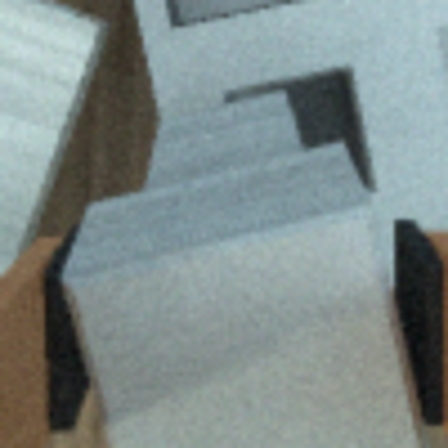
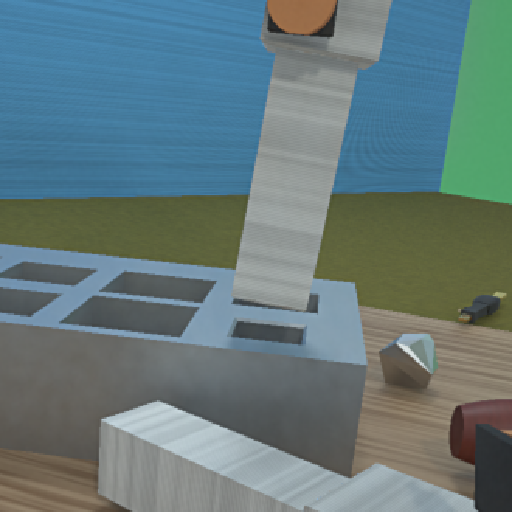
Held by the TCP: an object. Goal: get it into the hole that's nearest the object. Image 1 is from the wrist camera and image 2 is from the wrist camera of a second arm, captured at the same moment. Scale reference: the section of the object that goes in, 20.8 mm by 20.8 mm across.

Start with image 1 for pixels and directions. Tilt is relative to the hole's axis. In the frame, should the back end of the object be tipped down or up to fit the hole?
up

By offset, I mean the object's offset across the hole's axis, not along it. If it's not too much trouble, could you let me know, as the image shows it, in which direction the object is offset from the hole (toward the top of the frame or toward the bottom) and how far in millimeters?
Toward the bottom of the frame, 2.1 mm

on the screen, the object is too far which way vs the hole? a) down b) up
a

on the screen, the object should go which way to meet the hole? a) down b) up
b

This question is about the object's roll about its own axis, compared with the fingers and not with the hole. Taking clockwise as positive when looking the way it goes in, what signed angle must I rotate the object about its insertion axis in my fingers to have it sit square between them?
13°

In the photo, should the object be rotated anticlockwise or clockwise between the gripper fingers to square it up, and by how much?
It should be rotated 13° clockwise between the fingers.

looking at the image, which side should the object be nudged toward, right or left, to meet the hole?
right

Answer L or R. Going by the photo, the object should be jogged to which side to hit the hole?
R
